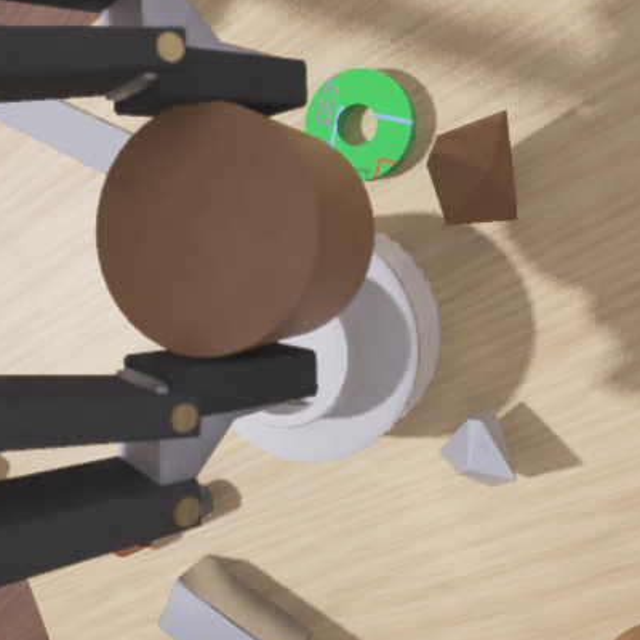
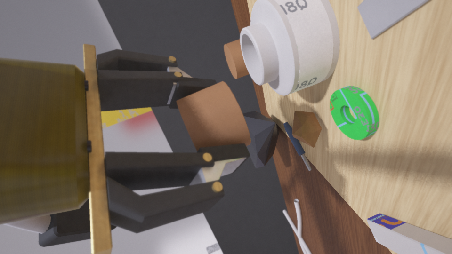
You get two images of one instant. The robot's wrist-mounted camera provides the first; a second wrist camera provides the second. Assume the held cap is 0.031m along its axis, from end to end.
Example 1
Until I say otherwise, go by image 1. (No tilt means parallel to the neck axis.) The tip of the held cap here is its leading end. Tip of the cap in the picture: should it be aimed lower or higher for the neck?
higher
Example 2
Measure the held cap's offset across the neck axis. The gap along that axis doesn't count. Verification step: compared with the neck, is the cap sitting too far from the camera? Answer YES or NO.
NO
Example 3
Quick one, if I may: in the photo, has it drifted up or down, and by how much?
Up, 25.7 mm
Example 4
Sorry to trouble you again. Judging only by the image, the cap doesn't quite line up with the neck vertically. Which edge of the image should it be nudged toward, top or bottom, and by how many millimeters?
Bottom, 25.7 mm
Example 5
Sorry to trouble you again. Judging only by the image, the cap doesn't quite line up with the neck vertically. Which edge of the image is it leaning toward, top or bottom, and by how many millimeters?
Top, 25.7 mm
